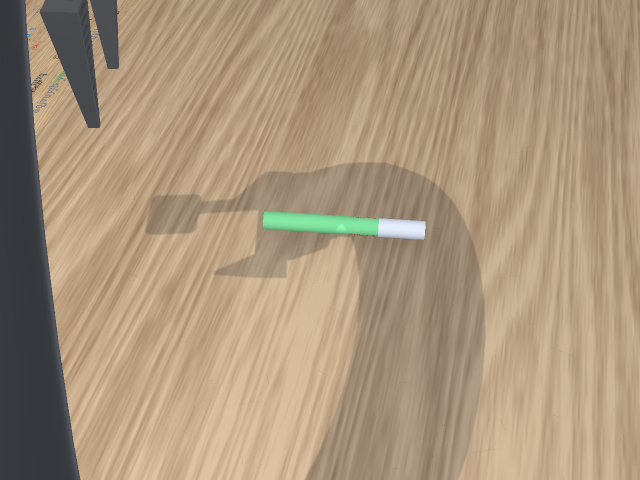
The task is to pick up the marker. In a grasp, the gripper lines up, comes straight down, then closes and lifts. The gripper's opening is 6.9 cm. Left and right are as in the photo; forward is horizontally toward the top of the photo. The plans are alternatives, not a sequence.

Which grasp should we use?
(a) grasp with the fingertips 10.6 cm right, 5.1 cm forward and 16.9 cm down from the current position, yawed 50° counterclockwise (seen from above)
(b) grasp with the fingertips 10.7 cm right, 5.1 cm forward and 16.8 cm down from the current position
(b)

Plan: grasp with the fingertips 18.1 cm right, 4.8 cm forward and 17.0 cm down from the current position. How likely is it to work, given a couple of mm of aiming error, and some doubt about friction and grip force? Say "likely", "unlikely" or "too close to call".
likely

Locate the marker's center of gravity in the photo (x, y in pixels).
[344, 225]

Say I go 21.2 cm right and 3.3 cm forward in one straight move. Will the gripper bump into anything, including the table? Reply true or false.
false

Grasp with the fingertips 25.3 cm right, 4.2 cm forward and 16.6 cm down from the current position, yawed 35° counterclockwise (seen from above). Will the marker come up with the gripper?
No.

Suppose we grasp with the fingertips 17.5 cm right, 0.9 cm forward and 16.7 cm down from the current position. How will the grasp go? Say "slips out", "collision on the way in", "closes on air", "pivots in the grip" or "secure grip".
collision on the way in

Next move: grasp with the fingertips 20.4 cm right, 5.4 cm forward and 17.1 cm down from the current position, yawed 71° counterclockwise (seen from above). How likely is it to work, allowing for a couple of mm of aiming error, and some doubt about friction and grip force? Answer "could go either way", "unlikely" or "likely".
unlikely

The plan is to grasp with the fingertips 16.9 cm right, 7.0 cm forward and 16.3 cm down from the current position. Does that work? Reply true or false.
false

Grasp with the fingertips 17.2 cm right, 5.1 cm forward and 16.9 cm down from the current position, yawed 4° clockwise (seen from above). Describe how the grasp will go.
It's held firmly, and lifts cleanly.

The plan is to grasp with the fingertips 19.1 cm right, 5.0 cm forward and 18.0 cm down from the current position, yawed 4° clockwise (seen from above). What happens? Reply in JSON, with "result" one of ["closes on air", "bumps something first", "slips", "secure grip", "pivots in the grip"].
{"result": "bumps something first"}
